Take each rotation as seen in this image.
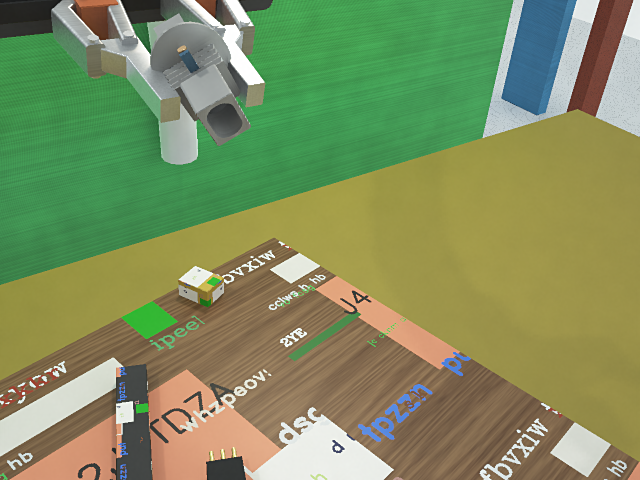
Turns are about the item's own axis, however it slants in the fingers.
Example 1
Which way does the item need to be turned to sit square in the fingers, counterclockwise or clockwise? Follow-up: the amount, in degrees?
Clockwise, 30°
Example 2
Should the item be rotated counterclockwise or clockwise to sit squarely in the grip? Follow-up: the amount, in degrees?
Clockwise, 30°
